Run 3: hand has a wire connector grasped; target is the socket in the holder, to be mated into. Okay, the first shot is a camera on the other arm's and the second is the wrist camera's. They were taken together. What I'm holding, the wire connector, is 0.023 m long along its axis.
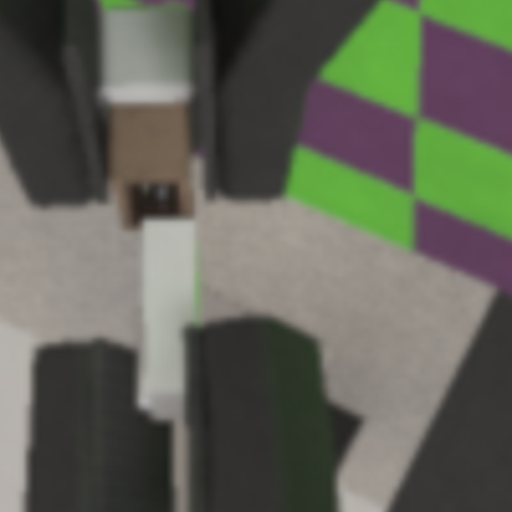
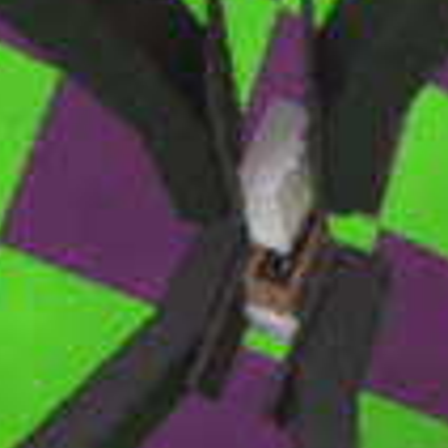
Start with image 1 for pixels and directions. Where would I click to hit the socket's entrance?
(154, 204)

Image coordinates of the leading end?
(171, 238)

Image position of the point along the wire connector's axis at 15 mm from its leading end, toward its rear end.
(174, 345)

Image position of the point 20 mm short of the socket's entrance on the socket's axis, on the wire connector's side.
(158, 352)

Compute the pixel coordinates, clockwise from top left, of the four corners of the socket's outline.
(123, 182), (178, 181), (183, 224), (133, 226)

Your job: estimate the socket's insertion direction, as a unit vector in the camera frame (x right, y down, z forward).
[-0.04, -0.97, 0.25]

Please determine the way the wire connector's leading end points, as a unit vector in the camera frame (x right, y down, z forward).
[-0.04, -0.97, 0.25]

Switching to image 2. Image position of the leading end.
(286, 212)

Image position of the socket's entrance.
(286, 246)

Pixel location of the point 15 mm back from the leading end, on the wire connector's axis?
(278, 171)

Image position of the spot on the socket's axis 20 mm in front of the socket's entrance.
(275, 194)

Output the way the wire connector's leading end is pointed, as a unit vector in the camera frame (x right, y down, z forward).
[0.02, 0.34, 0.94]

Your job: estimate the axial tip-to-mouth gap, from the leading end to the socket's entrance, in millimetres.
2.8

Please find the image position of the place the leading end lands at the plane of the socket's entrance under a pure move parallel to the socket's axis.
(288, 219)

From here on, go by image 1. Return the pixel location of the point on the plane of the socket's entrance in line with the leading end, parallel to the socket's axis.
(170, 218)

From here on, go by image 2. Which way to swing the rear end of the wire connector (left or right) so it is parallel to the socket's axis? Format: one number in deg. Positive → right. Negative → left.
0.1

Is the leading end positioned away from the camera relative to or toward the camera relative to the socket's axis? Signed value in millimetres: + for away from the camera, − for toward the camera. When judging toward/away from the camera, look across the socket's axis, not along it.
5.4

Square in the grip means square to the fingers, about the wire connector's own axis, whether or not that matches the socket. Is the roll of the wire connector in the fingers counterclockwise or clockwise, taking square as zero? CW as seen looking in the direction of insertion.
clockwise

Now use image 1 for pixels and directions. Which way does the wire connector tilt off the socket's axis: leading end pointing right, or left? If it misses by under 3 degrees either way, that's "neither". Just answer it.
neither
